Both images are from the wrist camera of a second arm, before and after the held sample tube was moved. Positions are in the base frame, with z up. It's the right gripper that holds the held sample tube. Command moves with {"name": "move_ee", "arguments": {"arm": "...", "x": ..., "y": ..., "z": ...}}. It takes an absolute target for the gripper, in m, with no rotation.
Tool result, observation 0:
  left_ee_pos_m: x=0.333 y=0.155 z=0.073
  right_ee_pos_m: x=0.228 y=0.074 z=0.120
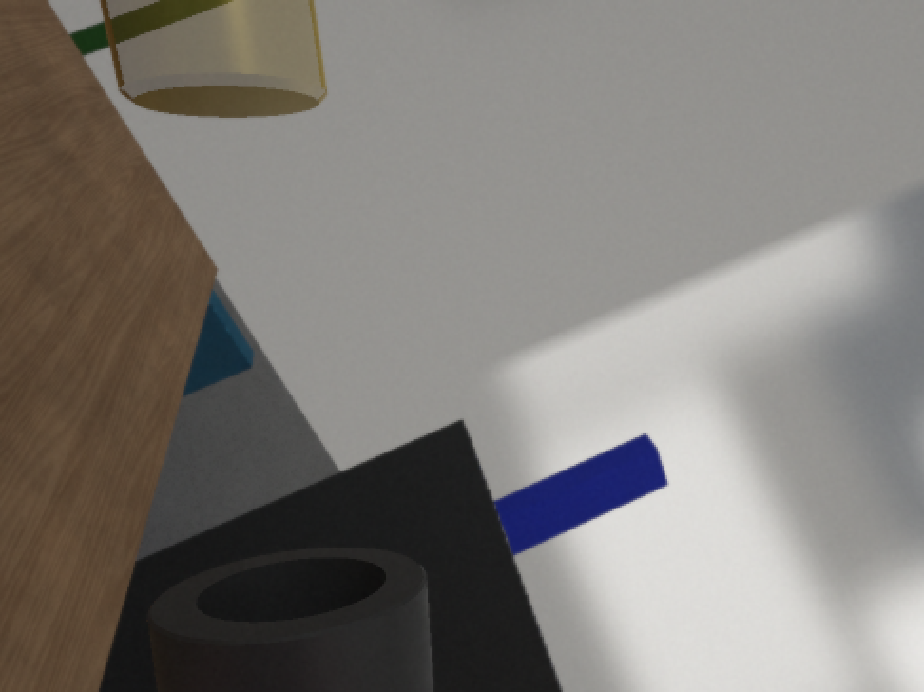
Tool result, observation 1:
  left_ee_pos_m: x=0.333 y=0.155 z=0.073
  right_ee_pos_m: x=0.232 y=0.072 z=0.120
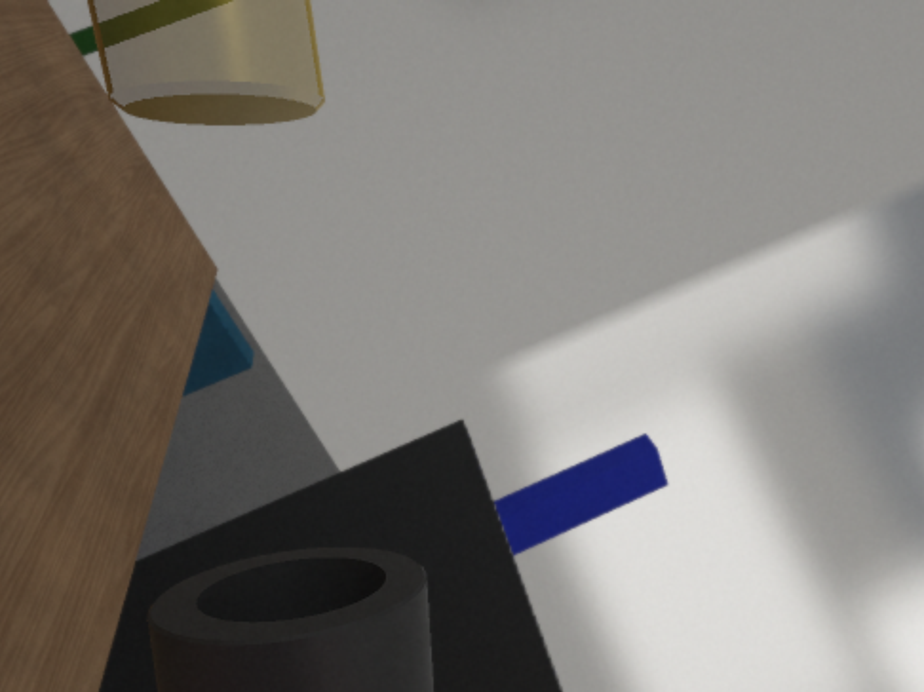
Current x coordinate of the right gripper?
0.232 m
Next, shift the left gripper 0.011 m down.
{"name": "move_ee", "arguments": {"arm": "left", "x": 0.333, "y": 0.155, "z": 0.062}}
